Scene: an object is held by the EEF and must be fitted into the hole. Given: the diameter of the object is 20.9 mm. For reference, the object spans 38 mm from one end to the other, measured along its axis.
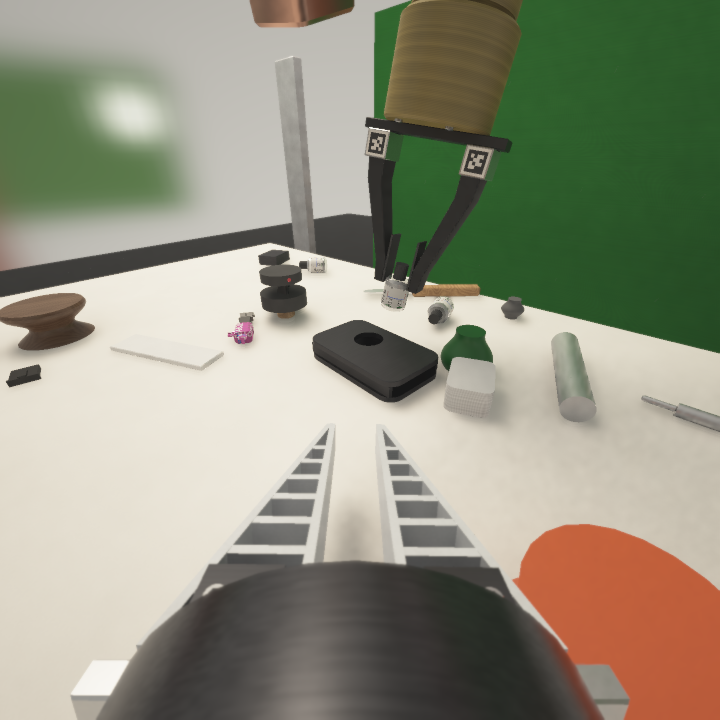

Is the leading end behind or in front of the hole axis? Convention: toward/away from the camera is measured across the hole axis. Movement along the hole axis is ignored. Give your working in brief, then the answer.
Leading end at [392, 307], hole at [368, 338]
Gap along the axis ≈ 14.8 mm
Pushed straight in, it lands at [391, 323]
Its miss has a component of 15.5 px away from the viewer
Scale that way ≈ 0.53 px/mm
Offset = 15.5 / 0.53 = 29.2 mm
Answer: Behind
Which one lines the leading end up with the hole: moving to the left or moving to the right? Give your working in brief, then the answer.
Leading end at [392, 307], hole at [368, 338]
Gap along the axis ≈ 14.8 mm
Pushed straight in, it lands at [391, 323]
Its miss has a component of 22.6 px to the right
Scale that way ≈ 1.2 px/mm
Offset = 22.6 / 1.2 = 18.8 mm
Answer: Left
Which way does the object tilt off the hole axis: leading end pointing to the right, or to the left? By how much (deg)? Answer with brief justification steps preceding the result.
Leading end at [392, 307]
30 mm back along its center line: [400, 273]
If it were straight, that would be at [393, 272]
The difference has a component of 6.9 px to the right
At about 1.25 px/mm, that's 6.9 / 1.25 = 5.5 mm
Its top leans asin(5.5 / 30) = 11° that way, so its leading end points to the left
Answer: 11° left
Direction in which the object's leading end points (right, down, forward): [-0.17, 0.84, 0.51]
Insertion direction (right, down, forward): [0.01, 0.86, 0.51]
